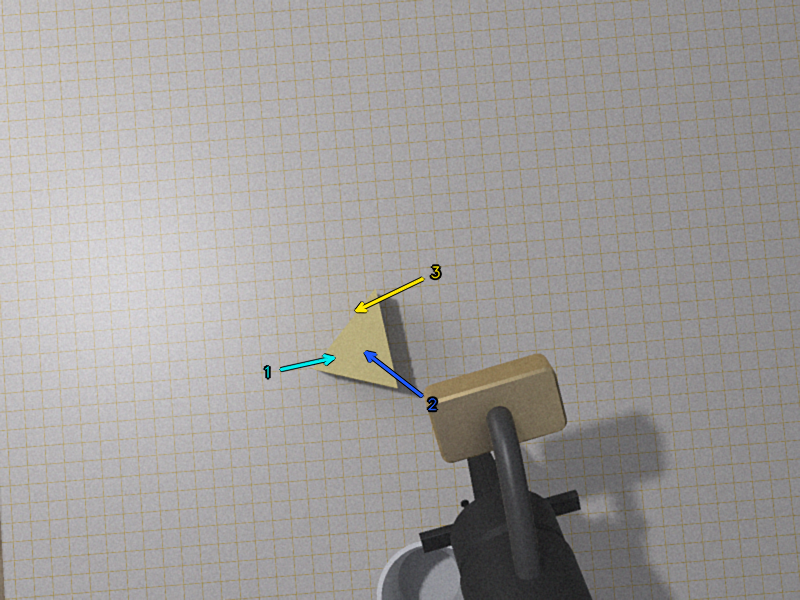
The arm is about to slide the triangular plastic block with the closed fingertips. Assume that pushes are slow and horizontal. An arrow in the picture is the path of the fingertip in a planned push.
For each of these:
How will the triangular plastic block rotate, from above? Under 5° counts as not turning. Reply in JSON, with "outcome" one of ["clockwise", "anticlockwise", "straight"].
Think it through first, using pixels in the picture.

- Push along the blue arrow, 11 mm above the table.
Center of mass: (362, 349)
Path: (421, 395) to (366, 352)
The line of the push goes through the center of mass.
The fingertip meets that side 50° from head-on, so it slides along it, and the force ends up left of the center of mass.
That turns it clockwise.
Answer: {"outcome": "clockwise"}
